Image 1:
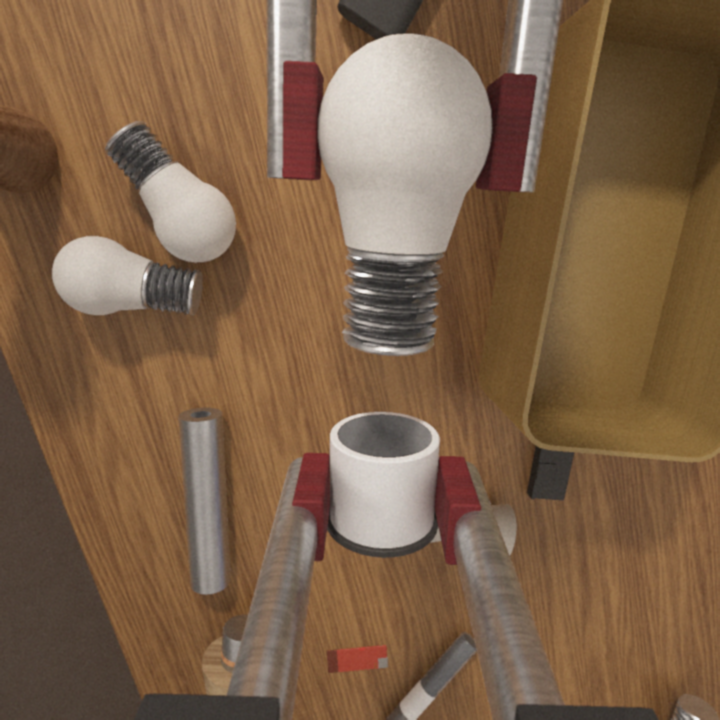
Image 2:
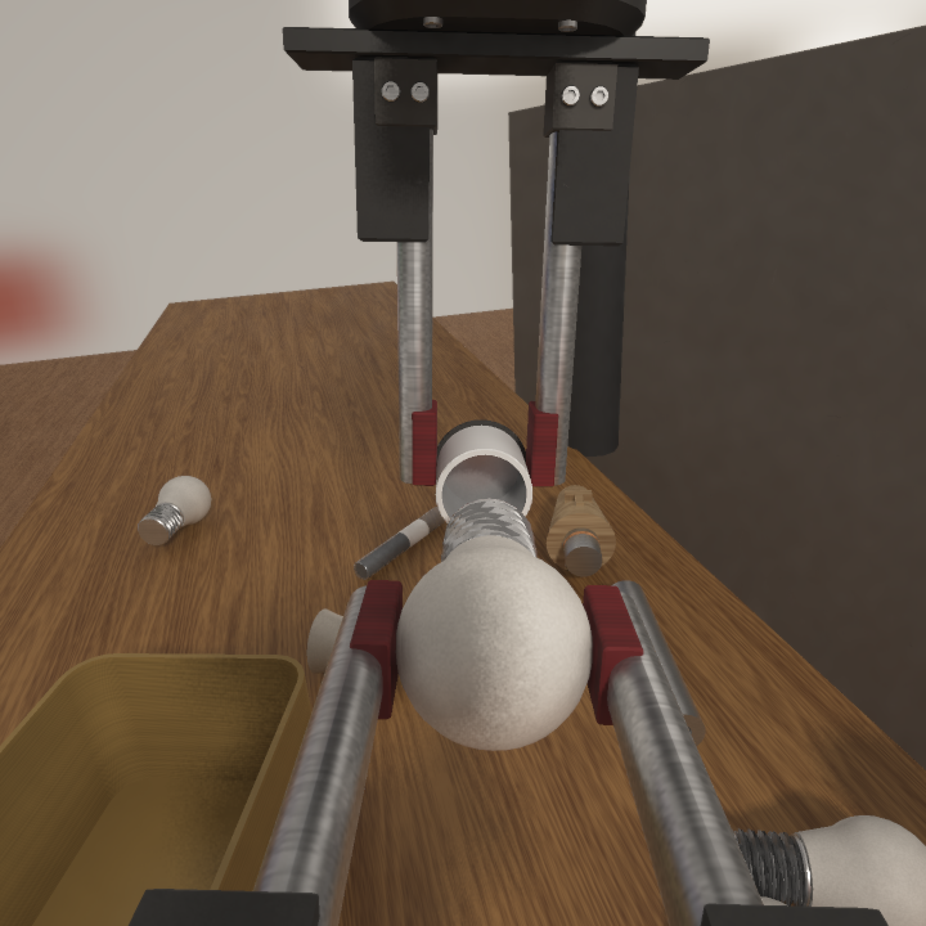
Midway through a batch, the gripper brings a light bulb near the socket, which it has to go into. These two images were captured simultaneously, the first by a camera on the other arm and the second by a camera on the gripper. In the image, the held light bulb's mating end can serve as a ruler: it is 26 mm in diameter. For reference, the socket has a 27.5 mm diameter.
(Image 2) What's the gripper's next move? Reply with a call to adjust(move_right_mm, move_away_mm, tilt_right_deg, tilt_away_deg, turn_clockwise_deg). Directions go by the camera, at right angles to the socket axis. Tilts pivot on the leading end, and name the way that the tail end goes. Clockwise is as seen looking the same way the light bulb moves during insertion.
adjust(0.5, -2.4, 2, 0, 0)
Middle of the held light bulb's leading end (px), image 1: [388, 342]
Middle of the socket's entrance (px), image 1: [384, 434]
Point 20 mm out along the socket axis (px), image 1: [387, 369]
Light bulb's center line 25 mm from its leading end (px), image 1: [395, 250]
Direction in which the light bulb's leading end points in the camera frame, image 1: [-0.05, 0.94, 0.32]
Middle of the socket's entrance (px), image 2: [484, 495]
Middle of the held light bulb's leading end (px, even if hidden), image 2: [488, 538]
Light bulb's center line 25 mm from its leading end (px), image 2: [490, 580]
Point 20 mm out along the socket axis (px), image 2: [487, 520]
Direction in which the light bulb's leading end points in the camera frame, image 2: [0.01, -0.33, 0.95]
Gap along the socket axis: 27 mm
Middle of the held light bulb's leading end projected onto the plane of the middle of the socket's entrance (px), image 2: [483, 502]
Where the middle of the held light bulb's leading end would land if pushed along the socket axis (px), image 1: [385, 430]
